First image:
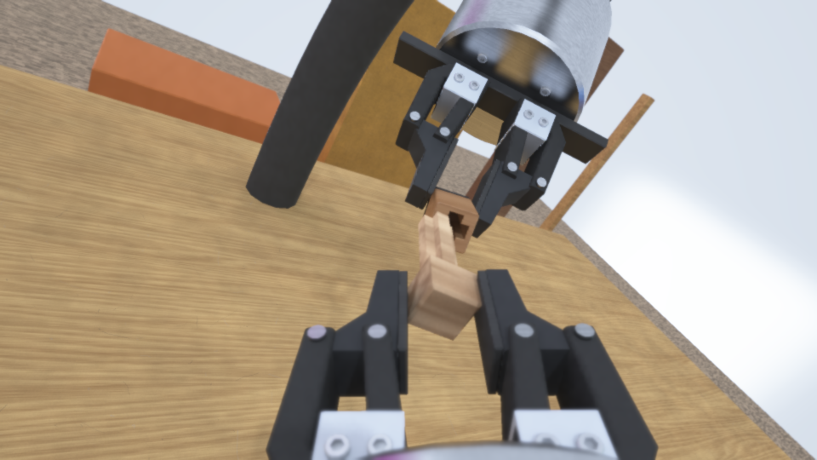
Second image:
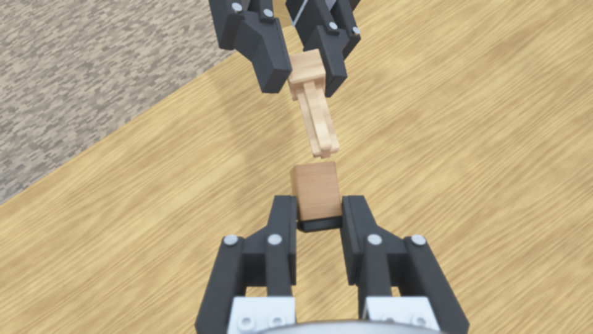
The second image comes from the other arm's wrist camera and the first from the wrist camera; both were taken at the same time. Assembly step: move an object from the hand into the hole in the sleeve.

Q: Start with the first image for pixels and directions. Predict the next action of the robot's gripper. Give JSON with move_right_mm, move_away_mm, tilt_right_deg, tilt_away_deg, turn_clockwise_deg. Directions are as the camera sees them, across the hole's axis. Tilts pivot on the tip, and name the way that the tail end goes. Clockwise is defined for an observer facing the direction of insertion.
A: {"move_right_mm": 5.9, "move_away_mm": 4.9, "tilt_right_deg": 4, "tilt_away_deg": -13, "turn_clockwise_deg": -10}
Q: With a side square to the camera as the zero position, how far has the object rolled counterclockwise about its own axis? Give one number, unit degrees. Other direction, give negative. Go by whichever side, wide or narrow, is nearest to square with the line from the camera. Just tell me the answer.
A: -34
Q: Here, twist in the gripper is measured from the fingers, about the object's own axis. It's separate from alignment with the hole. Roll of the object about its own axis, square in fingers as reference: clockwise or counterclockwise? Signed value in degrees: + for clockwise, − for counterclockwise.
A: +28
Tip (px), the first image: (434, 224)
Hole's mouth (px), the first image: (451, 228)
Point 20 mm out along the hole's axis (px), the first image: (456, 246)
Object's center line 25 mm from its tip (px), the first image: (438, 262)
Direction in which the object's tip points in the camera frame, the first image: [0.00, -0.55, 0.83]
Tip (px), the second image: (326, 154)
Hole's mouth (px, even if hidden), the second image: (311, 166)
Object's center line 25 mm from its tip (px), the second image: (313, 106)
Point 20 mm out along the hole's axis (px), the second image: (305, 122)
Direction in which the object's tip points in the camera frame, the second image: [0.22, 0.92, -0.33]
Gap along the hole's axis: 4.6 mm
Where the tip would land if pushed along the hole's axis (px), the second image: (328, 163)
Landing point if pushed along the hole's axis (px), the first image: (434, 220)
